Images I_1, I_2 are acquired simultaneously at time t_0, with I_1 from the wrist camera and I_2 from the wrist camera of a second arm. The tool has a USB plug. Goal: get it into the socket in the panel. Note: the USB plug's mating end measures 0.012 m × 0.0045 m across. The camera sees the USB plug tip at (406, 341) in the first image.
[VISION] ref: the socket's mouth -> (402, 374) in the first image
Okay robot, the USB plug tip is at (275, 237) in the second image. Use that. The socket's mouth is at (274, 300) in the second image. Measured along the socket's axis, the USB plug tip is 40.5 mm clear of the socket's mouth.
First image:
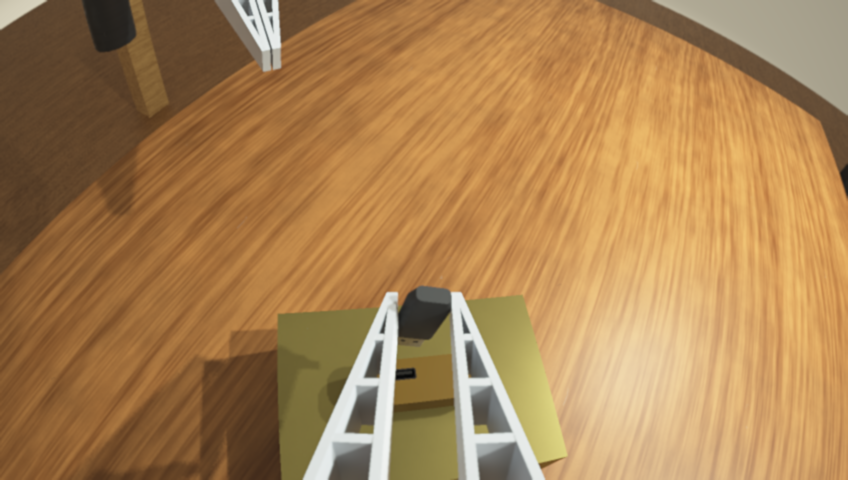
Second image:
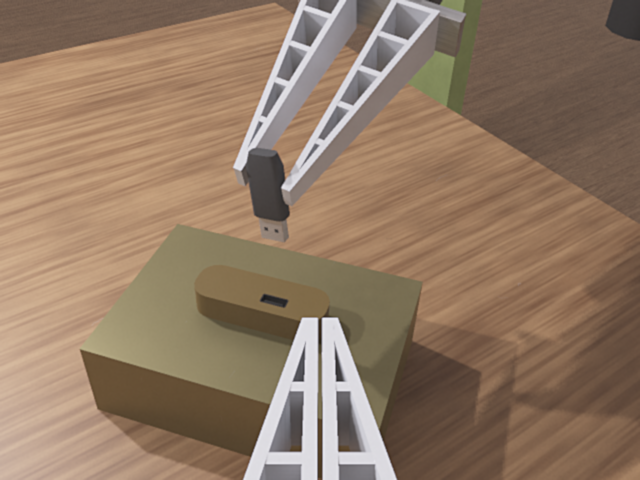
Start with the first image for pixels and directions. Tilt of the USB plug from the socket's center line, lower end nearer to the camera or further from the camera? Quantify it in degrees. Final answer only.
1 deg further
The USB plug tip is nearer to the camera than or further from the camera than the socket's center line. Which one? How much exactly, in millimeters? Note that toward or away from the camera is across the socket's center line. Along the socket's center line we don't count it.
0 mm
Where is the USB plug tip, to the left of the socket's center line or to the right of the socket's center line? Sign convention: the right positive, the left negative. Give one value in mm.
-1
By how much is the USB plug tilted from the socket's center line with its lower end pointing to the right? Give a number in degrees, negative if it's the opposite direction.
-9
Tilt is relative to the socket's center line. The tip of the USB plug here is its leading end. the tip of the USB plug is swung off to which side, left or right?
left
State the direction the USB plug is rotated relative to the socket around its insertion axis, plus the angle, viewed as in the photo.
clockwise, 8°
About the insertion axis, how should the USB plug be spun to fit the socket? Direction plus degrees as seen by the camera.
CCW 8°
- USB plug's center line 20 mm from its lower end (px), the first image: (417, 322)
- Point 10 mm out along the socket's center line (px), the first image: (404, 367)
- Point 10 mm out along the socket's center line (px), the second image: (273, 285)
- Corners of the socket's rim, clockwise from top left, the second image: (264, 294), (287, 300), (284, 307), (260, 301)
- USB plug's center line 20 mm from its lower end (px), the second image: (269, 199)
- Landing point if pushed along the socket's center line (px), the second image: (276, 301)
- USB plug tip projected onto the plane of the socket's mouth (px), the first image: (400, 374)
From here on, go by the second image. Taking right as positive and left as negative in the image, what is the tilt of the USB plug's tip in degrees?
6°
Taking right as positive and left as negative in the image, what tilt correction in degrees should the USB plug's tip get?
-6°
